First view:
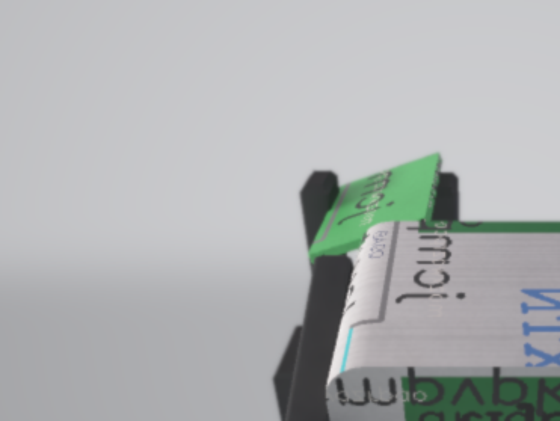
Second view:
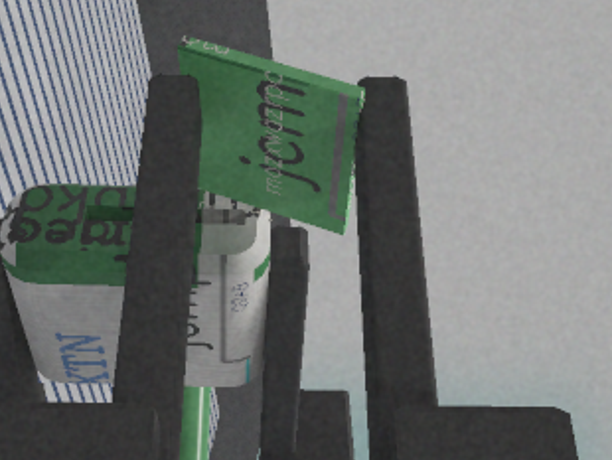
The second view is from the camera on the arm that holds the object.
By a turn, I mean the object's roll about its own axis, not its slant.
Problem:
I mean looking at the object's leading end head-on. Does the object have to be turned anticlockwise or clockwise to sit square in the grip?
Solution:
clockwise
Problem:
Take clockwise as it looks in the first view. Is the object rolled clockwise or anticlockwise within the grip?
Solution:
anticlockwise
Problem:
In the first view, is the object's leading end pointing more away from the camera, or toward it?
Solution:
toward
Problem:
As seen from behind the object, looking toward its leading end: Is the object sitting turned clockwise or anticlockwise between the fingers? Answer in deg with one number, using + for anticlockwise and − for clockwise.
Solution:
-20
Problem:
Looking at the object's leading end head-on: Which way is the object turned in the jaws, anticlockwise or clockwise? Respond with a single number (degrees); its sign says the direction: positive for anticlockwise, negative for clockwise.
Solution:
20
